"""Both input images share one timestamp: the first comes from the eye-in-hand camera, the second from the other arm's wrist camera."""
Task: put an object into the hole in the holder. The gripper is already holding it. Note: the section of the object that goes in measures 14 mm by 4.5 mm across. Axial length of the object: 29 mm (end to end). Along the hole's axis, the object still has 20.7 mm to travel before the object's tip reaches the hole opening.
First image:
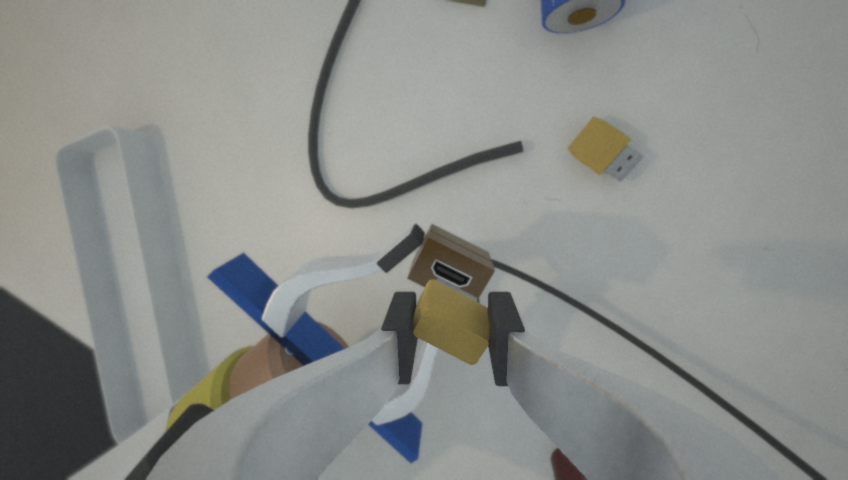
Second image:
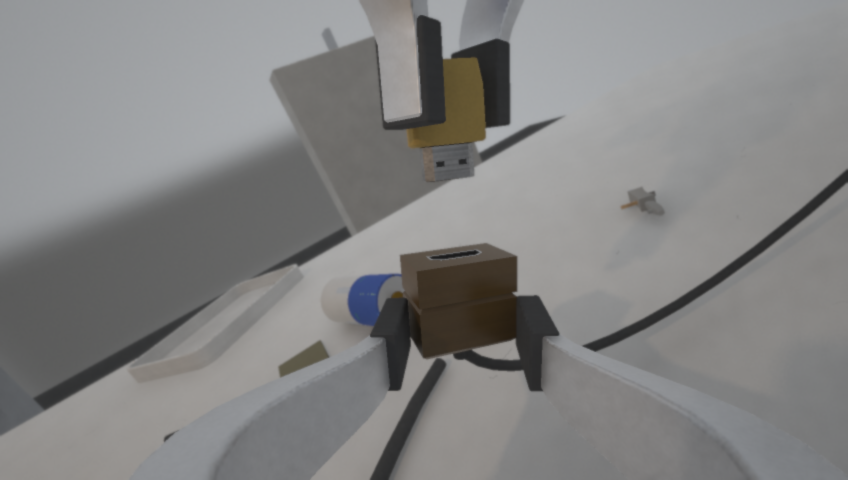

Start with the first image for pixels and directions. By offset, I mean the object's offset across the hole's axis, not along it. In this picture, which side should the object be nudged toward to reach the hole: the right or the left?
It should be nudged toward the left.
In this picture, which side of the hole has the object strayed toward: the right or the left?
It has strayed toward the right.
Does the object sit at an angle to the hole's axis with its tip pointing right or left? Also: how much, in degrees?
2° right
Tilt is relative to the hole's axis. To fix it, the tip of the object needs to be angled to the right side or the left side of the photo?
It needs to be angled to the left side.
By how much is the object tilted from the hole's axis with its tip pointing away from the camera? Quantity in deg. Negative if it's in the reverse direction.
+1
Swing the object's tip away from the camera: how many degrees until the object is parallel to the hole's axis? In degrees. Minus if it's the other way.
-1
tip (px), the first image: [453, 292]
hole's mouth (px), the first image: [450, 274]
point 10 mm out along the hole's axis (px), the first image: [450, 285]
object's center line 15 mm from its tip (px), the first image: [452, 313]
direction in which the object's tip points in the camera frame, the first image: [0.10, -0.27, 0.96]
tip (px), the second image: [450, 179]
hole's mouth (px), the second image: [455, 255]
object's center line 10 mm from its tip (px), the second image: [446, 140]
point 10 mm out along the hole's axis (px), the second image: [454, 219]
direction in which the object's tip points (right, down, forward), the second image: [0.10, 0.96, 0.25]
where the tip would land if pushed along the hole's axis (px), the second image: [453, 253]
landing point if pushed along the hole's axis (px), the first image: [453, 270]
